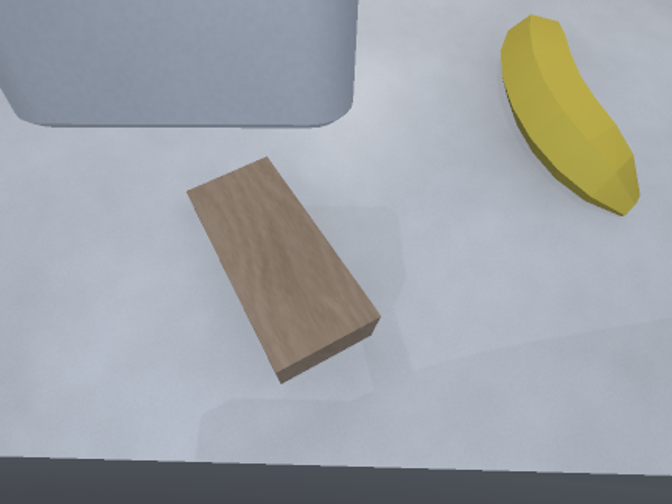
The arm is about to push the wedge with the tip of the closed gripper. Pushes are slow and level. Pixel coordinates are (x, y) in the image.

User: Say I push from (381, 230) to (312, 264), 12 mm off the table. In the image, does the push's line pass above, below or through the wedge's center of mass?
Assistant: Through it

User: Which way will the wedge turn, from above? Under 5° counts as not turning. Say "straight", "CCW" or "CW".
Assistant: straight
